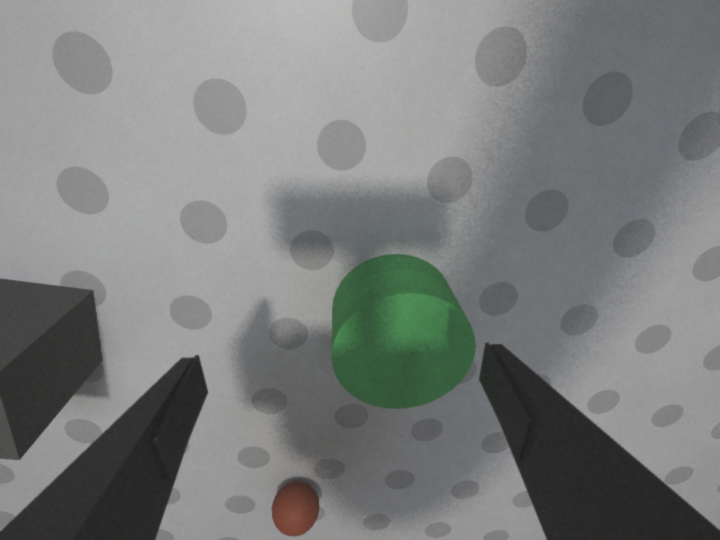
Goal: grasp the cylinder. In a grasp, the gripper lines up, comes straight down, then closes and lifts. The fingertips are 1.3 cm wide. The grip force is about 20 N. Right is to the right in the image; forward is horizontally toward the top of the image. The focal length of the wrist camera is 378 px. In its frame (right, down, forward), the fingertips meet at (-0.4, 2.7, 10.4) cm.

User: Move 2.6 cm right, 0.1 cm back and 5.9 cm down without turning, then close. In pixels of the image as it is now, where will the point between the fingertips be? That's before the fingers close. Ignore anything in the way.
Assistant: (403, 271)

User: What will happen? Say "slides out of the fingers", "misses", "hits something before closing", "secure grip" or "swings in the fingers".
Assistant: slides out of the fingers

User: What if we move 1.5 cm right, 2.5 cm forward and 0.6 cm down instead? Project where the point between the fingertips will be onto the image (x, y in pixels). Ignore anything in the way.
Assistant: (400, 273)

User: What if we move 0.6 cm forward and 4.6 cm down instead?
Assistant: (342, 270)

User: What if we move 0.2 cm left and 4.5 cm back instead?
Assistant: (342, 474)

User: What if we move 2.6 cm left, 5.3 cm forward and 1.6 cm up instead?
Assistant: (186, 197)

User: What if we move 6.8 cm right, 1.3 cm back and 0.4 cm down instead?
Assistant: (567, 382)

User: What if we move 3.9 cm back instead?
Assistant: (347, 461)

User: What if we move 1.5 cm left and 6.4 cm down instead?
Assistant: (305, 266)

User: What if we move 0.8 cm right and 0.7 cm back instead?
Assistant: (374, 385)
